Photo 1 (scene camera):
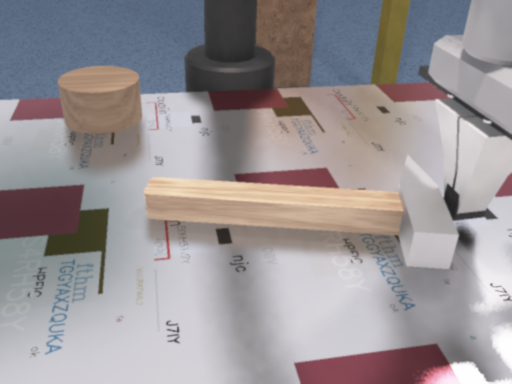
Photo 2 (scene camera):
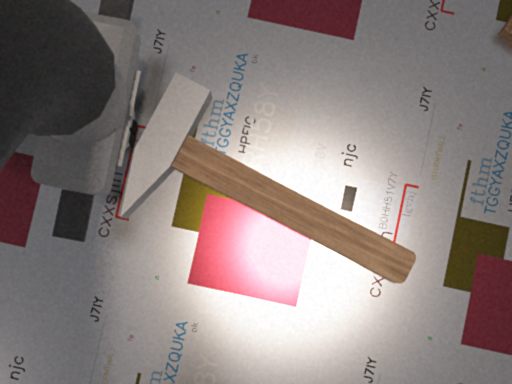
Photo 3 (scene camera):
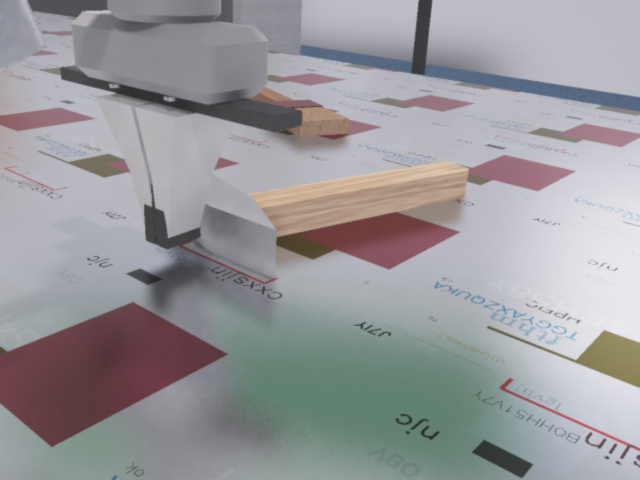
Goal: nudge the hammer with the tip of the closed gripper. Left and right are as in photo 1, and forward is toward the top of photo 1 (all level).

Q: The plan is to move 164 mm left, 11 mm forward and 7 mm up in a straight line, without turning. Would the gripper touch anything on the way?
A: Yes
